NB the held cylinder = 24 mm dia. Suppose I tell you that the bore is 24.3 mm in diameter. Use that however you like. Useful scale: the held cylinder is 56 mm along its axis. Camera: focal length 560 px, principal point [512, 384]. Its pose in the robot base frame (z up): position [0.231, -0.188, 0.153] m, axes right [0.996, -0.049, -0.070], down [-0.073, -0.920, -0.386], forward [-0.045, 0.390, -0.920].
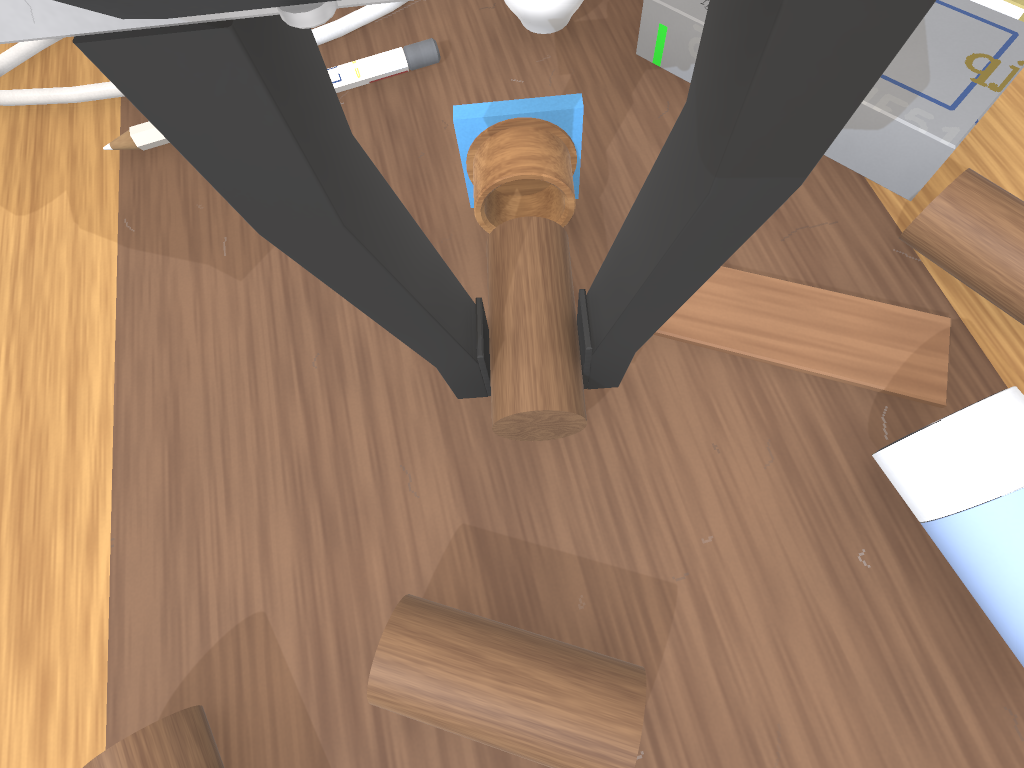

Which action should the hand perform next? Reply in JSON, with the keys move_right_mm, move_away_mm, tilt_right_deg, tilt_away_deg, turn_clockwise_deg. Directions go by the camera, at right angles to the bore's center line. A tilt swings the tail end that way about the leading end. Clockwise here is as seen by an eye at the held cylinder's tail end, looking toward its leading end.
{"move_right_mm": 0.0, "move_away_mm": -0.1, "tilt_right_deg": 0, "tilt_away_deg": 0, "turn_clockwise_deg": 0}
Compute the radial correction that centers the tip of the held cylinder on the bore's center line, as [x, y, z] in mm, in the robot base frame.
[0.0, 0.0, 0.1]
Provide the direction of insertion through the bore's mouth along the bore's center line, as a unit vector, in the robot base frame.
[0.00, 1.00, 0.00]
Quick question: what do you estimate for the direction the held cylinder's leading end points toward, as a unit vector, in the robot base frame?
[0.01, 1.00, 0.00]
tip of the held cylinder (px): [527, 243]
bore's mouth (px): [525, 211]
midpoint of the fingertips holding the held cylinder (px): [535, 365]
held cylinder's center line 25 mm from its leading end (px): [532, 318]
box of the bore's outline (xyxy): [484, 181, 565, 236]
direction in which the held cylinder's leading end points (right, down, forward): [-0.04, -0.92, 0.39]
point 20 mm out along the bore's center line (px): [529, 267]
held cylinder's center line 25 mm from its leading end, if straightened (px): [532, 318]
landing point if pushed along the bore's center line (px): [525, 211]
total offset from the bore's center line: 0.1 mm
